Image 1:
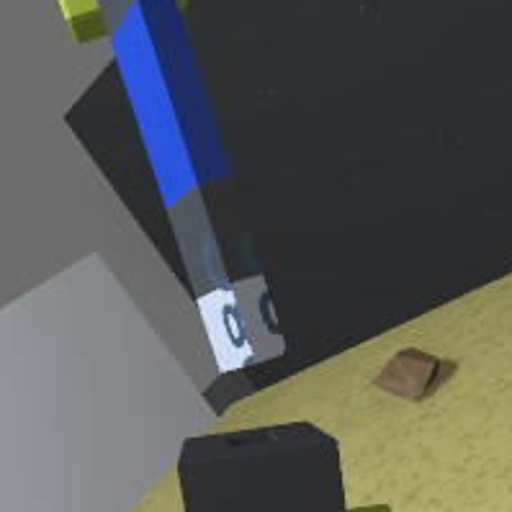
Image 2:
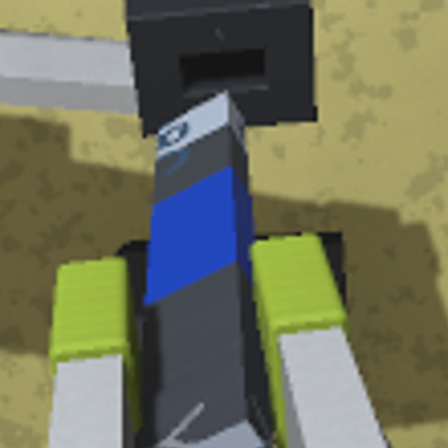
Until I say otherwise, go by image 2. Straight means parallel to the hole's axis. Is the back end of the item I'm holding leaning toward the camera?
Yes.

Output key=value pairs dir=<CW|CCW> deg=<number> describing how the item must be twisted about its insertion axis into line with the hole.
dir=CW deg=24.5

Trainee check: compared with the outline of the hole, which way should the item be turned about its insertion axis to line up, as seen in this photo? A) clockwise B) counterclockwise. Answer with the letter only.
A

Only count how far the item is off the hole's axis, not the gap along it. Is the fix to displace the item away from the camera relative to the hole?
No

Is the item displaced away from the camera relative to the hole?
Yes

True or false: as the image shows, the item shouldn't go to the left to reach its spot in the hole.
True

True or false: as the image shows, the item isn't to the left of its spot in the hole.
False

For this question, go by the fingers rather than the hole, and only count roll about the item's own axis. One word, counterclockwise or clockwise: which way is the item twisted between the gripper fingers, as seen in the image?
counterclockwise

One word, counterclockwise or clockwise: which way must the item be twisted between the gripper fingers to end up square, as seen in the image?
clockwise
